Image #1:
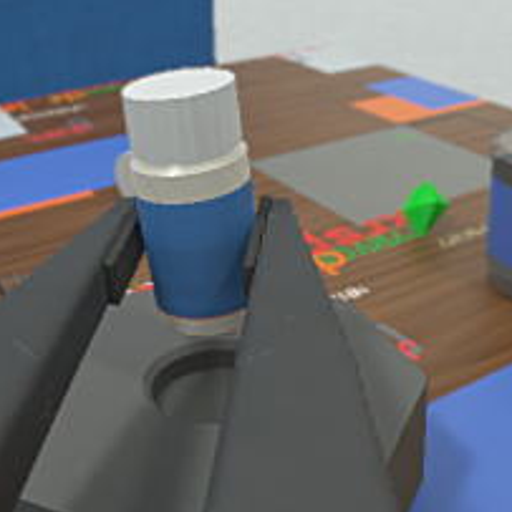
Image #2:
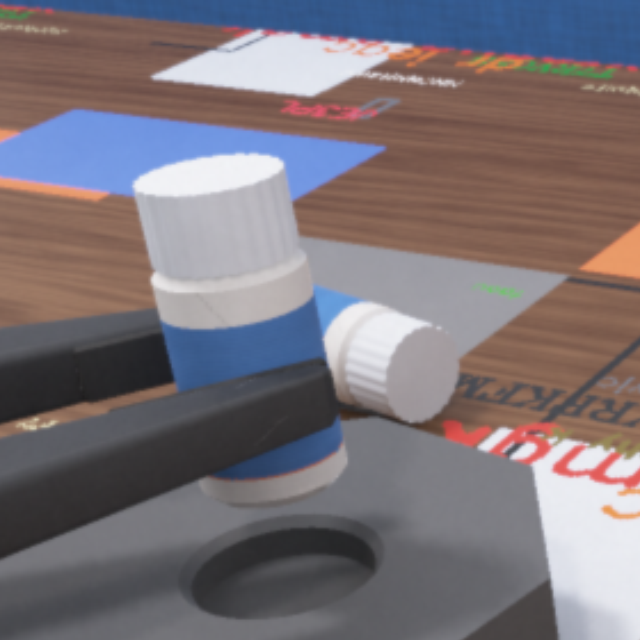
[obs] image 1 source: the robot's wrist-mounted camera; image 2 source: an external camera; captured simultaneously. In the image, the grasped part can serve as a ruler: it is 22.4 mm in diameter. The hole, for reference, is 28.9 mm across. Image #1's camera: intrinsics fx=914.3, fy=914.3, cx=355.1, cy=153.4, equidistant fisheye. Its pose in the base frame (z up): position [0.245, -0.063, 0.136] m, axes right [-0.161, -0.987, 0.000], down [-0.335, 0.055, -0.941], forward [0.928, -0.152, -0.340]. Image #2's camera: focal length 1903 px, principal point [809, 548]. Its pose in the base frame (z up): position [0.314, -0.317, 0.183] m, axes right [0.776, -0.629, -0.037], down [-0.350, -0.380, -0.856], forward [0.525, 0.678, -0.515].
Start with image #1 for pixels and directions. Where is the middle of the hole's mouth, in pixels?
[217, 378]
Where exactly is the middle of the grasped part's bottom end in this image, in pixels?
[214, 316]
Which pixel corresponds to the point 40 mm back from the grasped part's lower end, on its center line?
[184, 130]
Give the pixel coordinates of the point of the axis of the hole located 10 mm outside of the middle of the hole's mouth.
[214, 338]
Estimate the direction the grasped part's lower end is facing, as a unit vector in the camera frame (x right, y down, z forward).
[0.08, 0.94, 0.33]
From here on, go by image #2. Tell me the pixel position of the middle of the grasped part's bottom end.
[276, 483]
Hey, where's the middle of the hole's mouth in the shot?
[282, 564]
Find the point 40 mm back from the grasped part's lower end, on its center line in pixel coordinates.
[222, 235]
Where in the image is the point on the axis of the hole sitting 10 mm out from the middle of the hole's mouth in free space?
[270, 509]
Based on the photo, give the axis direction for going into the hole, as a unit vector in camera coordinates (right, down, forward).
[0.04, 0.86, 0.52]
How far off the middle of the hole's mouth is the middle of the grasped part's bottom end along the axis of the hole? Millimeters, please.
14.2 mm
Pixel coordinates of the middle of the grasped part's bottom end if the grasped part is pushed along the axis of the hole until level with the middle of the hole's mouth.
[293, 561]
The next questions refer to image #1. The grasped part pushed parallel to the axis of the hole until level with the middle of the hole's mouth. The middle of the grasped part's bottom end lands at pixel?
[219, 374]
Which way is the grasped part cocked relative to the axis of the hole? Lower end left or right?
right
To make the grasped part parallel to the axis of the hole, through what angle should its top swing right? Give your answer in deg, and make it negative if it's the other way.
5
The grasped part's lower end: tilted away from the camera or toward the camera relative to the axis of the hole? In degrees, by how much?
toward, 1 deg
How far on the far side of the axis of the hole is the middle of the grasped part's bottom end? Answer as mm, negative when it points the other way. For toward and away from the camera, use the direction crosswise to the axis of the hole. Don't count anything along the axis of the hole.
1.7
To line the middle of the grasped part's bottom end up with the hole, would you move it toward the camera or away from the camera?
toward
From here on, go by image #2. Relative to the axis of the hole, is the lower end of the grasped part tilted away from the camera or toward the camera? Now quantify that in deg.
toward, 5 deg
